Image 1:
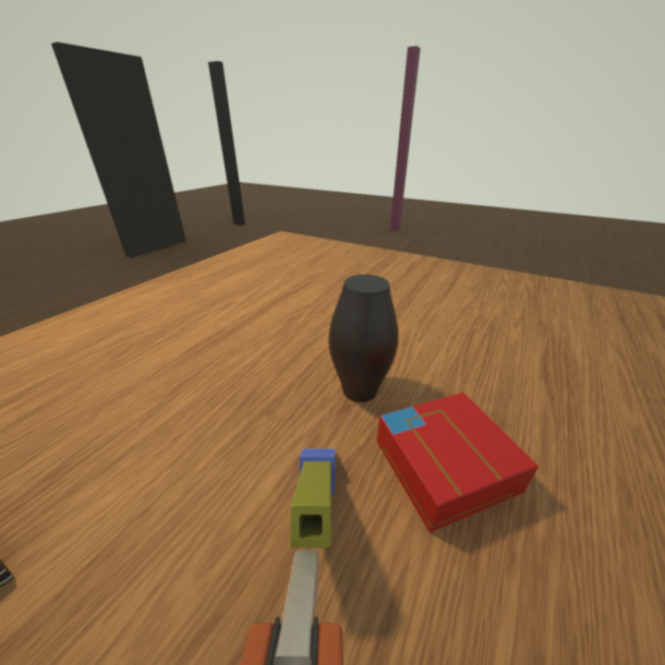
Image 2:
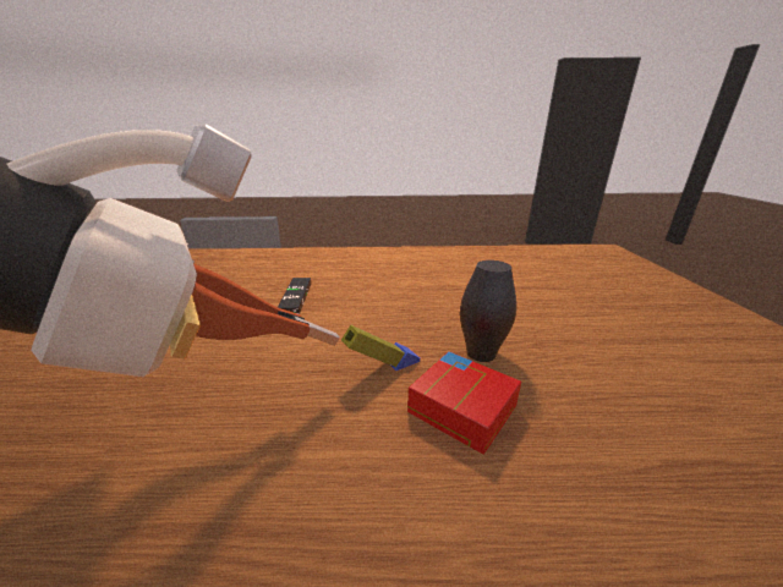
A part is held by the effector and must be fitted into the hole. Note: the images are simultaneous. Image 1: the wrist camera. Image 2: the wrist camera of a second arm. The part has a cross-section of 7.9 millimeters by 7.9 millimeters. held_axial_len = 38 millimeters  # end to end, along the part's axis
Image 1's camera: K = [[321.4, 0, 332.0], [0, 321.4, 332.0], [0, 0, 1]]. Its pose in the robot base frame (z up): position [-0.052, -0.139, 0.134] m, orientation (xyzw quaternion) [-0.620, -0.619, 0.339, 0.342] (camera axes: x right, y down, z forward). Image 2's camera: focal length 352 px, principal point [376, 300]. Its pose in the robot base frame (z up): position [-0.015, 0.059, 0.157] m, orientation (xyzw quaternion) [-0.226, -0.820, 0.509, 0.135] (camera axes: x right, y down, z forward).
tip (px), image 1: [306, 563]
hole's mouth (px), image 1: [310, 526]
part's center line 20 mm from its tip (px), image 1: [300, 611]
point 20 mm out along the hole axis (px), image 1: [306, 560]
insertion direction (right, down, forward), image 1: [0.00, 0.11, 0.99]
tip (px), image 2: [335, 339]
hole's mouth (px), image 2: [349, 336]
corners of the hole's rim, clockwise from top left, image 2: [350, 329], [354, 334], [349, 343], [344, 338]
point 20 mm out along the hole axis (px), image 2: [329, 327]
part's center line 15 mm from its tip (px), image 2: [318, 333]
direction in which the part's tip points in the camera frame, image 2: [0.69, 0.37, 0.63]
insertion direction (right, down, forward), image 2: [0.68, 0.38, 0.63]
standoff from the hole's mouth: 9.5 mm
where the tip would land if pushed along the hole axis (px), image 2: [344, 343]
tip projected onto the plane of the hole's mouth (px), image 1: [308, 546]

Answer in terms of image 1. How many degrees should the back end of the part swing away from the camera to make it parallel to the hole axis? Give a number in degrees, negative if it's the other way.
-1

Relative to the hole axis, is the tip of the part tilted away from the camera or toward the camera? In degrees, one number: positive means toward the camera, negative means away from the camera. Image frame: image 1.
1

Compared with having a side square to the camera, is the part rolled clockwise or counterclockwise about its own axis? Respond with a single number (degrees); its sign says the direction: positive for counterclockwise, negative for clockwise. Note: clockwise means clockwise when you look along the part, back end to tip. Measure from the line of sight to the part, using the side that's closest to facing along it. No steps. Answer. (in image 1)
7

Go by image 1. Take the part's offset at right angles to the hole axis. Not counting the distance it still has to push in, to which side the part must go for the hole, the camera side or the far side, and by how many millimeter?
To the camera side, 6.7 mm.

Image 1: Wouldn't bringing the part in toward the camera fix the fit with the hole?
Yes
